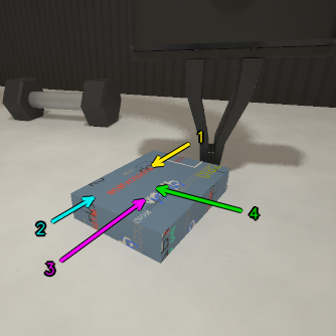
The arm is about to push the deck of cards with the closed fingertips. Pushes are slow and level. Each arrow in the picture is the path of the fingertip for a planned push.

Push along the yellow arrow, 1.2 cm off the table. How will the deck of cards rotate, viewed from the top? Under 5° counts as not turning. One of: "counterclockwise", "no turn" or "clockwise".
counterclockwise
